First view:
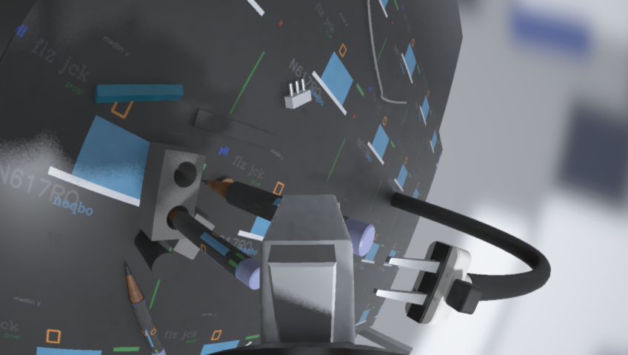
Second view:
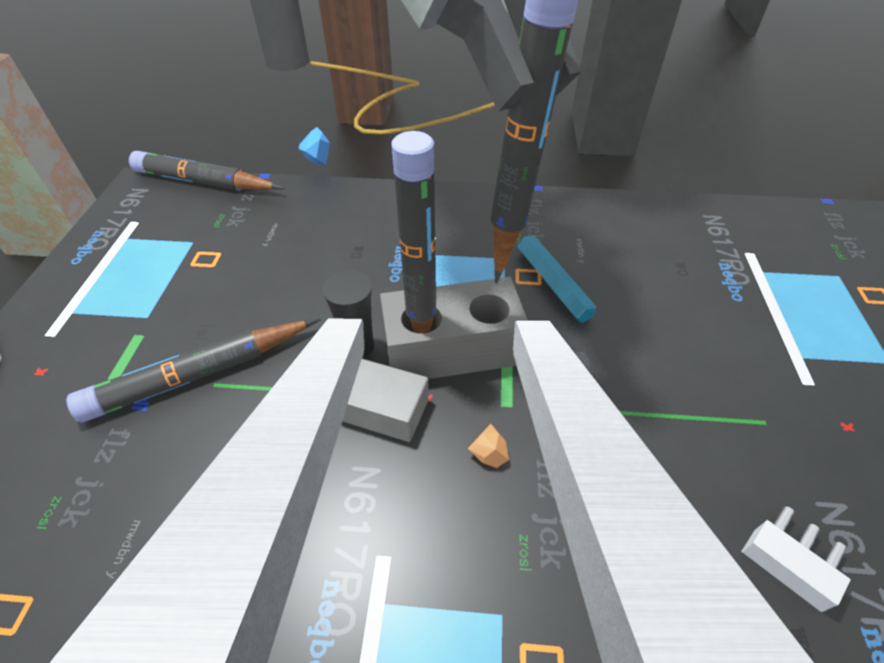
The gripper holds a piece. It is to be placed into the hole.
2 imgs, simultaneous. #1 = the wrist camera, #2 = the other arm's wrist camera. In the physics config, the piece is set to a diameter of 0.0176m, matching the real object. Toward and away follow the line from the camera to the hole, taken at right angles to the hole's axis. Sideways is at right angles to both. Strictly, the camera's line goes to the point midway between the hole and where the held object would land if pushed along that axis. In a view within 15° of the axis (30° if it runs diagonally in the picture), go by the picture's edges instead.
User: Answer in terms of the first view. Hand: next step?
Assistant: Tilt the piece's rear end 4° toward the bottom of the picture, pivoting on its leading end. Shift the piece 2.5 mm toward the bottom of the picture. Then push it straight in.
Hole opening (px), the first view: (185, 174)
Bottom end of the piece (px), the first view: (202, 180)
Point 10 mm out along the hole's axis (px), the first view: (191, 177)
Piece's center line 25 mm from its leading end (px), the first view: (220, 187)
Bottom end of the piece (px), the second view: (496, 282)
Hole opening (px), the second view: (489, 308)
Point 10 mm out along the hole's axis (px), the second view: (490, 296)
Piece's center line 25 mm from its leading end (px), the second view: (503, 247)
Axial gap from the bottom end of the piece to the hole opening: 23.5 mm
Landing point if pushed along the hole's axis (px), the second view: (493, 311)
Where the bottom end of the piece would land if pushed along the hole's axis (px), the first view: (188, 173)
